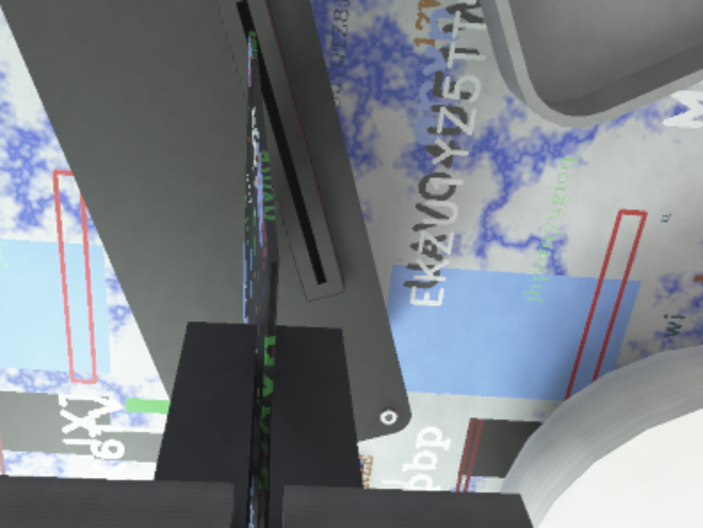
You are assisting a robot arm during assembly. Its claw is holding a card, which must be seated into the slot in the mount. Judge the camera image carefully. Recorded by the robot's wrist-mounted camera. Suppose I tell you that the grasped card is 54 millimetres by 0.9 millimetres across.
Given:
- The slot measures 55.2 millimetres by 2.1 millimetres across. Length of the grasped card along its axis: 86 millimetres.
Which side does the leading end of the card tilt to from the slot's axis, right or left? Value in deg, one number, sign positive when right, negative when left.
-3
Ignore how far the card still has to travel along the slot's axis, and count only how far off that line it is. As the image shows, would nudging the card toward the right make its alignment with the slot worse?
No
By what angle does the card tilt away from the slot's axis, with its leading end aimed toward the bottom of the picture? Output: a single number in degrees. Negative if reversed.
-5
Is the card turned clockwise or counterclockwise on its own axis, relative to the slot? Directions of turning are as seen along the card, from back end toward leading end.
clockwise
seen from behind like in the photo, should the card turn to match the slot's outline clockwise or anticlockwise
anticlockwise
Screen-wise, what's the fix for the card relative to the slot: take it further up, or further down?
Take it further up on the screen.
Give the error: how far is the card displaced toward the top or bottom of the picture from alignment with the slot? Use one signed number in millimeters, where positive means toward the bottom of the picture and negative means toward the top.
+3.4 mm
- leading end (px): (248, 188)
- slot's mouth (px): (285, 155)
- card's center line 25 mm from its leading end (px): (250, 246)
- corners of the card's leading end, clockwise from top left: (249, 38), (254, 38), (247, 311), (243, 310)
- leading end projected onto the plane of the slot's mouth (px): (250, 173)
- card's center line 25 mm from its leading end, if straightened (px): (241, 233)
